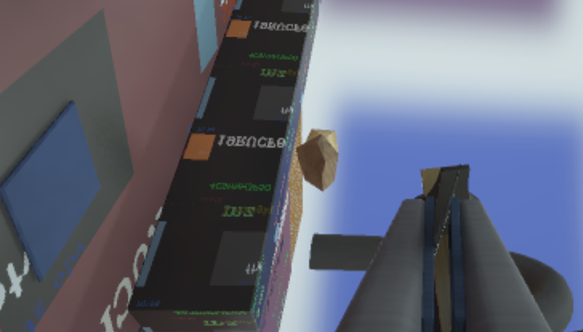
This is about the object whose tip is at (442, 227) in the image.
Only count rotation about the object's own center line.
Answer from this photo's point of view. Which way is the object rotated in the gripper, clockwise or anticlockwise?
Clockwise

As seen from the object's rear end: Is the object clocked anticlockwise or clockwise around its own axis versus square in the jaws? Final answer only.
Clockwise

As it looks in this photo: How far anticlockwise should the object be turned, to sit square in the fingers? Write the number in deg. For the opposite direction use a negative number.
19
